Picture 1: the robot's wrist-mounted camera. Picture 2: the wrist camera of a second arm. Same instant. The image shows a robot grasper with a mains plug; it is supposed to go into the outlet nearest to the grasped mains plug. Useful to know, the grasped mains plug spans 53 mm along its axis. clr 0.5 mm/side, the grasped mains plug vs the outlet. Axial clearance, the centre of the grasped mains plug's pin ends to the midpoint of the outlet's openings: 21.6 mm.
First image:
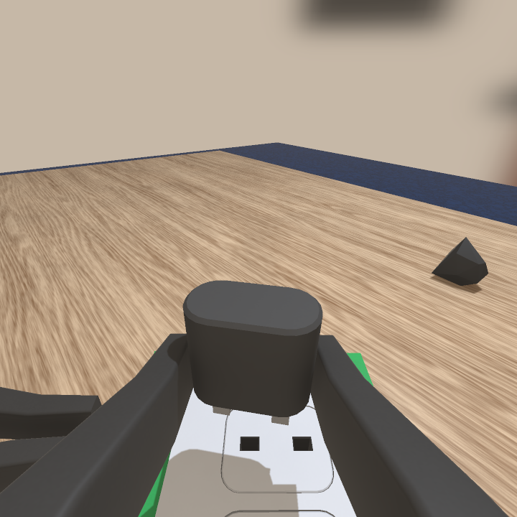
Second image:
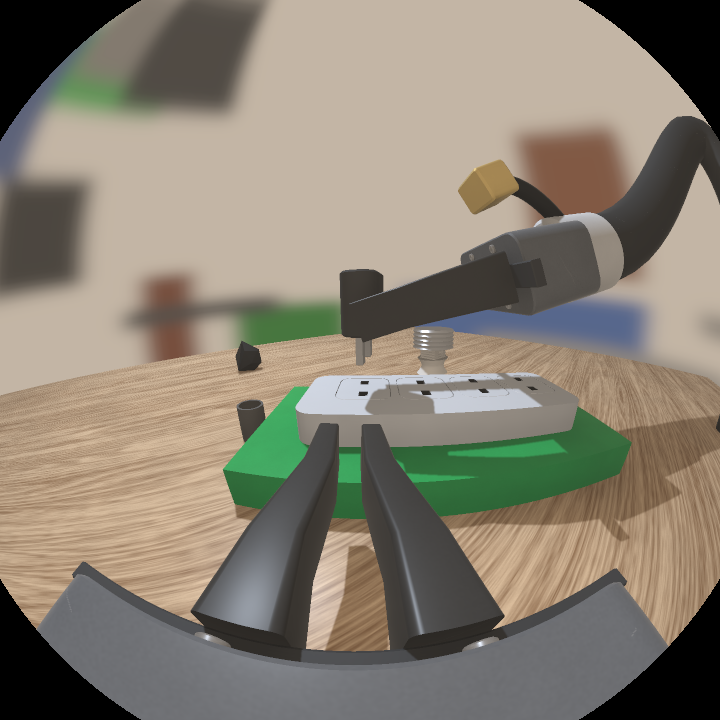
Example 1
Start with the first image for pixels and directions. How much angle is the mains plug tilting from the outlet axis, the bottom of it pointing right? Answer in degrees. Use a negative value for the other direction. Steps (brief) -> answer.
Bottom at (251, 414)
50 mm back along its center line: (252, 310)
If it were straight, that would be at (252, 310)
The difference has a component of 0.0 px left
At about 3.4 px/mm, that's 0.0 / 3.4 = 0.0 mm
Its rear end leans asin(0.0 / 50) = 0° that way
Answer: 0
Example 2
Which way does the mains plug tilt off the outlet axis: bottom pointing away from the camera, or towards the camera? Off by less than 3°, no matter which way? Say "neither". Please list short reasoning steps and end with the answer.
If it were straight, the mains plug would be seen about 33° from end-on
It's seen about 33° from end-on
Its rear end leans 33 - 33 = 0°
Answer: neither
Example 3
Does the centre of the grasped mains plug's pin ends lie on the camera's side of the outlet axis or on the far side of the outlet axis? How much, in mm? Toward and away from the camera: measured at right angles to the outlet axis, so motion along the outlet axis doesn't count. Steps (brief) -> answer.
The first image: bottom at (251, 414), outlet at (276, 443)
The second image: bottom at (364, 360), outlet at (363, 387)
Let g be the gap along the axis, d the offset away from the first image's camera, and s the offset to the right in the first image
s ≈ -10.4 mm
In the first image it looks 8.0 mm out along the axis: 0.49 g + 0.87 d + 0.06 s = 8.0
In the second image it looks 16.9 mm out along the axis: 0.94 g + 0.04 d + 0.33 s = 16.9
Solving: g = 21.7 mm, d = -2.3 mm
Answer: Camera's side, 2.3 mm
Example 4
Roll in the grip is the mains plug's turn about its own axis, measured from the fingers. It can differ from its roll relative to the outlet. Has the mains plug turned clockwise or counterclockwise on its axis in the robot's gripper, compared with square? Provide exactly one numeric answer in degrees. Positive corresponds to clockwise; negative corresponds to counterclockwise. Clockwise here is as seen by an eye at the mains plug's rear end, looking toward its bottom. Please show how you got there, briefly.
Across its bottom, its midline runs from (214, 408) to (288, 421)
Square in the fingers, that would run from (213, 414) to (288, 414)
So it's rolled about 10° clockwise
Answer: 10
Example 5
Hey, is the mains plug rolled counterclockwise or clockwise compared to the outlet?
Clockwise
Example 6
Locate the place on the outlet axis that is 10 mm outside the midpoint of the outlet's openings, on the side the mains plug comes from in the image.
(277, 429)
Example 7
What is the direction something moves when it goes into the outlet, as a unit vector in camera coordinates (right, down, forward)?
[-0.03, 0.87, 0.49]
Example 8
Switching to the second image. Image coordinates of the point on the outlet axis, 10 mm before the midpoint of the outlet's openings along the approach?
(363, 373)
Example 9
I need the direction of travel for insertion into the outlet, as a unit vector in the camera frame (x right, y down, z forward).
[0.02, 0.97, 0.23]
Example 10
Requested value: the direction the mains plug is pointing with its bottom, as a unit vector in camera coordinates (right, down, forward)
[0.02, 0.97, 0.23]
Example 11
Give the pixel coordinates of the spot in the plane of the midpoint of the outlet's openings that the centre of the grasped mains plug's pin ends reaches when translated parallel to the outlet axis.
(365, 393)
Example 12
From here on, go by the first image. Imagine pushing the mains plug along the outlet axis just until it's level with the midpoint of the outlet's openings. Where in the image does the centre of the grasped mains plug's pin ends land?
(250, 447)
